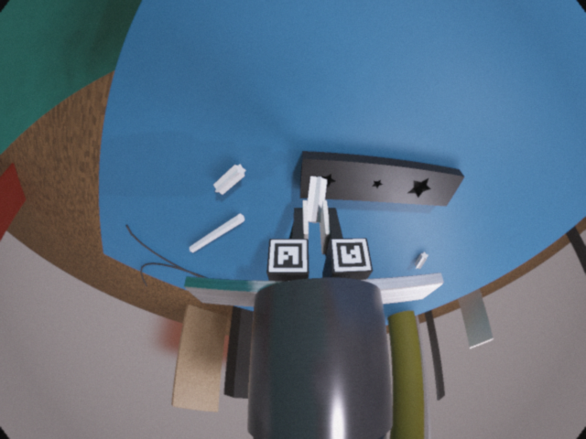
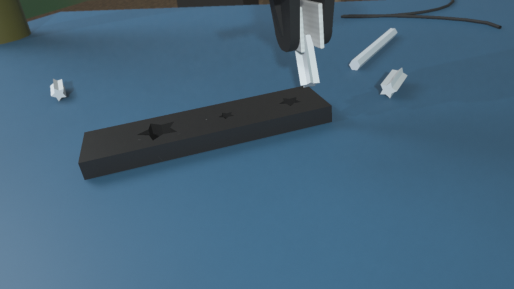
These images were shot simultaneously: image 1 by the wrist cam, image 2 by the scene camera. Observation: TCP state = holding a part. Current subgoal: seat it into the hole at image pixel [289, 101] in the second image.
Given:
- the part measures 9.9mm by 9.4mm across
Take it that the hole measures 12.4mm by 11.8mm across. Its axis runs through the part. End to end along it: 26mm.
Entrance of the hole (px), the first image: (326, 180)
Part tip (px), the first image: (317, 178)
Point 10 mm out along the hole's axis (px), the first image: (328, 190)
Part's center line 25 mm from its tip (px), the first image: (312, 220)
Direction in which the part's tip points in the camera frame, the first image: [0.14, -0.99, 0.10]
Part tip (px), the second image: (309, 85)
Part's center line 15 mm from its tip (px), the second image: (305, 57)
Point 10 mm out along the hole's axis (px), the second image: (288, 84)
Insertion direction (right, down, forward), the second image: [0.11, 0.87, 0.49]
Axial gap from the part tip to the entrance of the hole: 11.5 mm
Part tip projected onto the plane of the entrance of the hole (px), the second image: (310, 105)
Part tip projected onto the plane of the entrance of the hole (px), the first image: (316, 167)
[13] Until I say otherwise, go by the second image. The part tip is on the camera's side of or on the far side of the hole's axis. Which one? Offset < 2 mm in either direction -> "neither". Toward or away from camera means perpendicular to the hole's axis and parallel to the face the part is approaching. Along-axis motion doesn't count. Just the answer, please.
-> Camera's side
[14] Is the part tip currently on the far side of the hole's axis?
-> No
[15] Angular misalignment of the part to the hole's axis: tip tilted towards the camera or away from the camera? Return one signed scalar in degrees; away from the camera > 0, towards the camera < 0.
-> -35
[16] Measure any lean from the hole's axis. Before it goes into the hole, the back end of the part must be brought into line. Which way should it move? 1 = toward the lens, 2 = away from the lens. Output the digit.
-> 1
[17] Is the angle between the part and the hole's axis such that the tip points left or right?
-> Right
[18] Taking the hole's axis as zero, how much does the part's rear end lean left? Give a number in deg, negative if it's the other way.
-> 6
